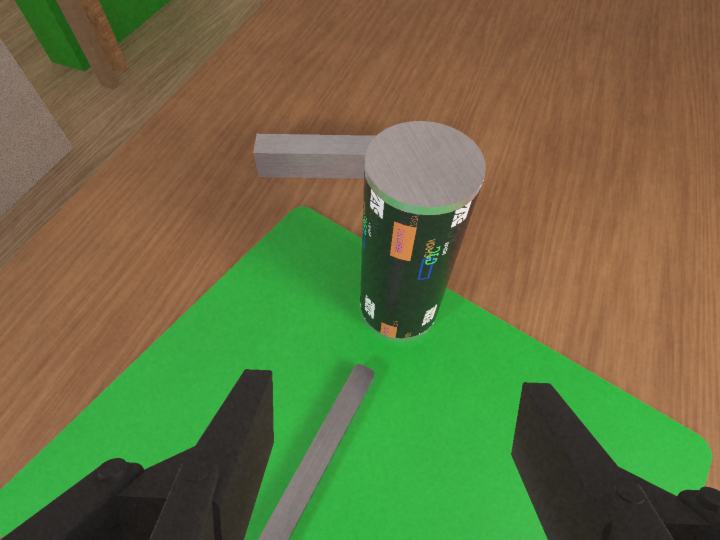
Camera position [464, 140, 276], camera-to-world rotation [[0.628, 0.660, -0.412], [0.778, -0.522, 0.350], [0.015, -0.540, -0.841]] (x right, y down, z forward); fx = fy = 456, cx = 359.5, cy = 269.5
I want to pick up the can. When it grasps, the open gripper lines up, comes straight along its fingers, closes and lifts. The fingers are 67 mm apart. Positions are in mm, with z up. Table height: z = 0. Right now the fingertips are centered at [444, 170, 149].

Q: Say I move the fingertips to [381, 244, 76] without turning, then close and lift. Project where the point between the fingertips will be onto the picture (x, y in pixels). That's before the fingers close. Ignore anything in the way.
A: [409, 267]

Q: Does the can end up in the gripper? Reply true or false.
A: true
